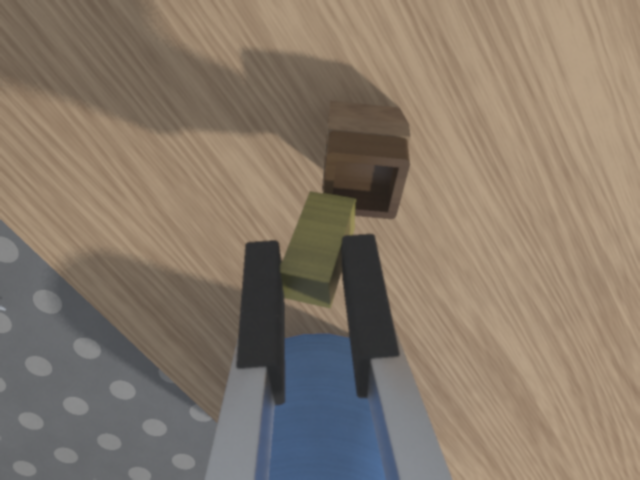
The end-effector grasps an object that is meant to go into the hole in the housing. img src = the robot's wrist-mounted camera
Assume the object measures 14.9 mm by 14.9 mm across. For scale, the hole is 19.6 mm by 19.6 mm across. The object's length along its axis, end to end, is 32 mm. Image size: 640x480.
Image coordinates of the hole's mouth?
(363, 188)

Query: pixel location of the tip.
(333, 209)

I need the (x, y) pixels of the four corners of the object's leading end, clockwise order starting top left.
(309, 190), (355, 198), (355, 227), (312, 220)

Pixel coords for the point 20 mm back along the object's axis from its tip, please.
(316, 258)

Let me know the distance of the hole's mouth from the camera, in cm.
15.5 cm

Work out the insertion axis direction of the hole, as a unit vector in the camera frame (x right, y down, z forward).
[0.05, -0.74, 0.67]

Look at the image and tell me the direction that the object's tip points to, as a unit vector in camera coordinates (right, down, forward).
[0.26, -0.79, 0.56]

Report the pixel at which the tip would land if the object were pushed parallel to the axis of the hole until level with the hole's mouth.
(333, 200)

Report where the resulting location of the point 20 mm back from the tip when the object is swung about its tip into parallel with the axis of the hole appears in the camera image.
(330, 255)

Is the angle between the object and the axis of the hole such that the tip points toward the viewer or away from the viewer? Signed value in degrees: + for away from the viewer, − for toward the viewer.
-6.5

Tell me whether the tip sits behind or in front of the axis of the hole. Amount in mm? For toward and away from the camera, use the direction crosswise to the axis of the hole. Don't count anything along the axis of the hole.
5.8 mm behind

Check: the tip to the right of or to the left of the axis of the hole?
Left

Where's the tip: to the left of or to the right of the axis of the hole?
Left

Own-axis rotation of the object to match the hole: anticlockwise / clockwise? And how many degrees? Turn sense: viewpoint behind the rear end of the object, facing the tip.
6.1° clockwise
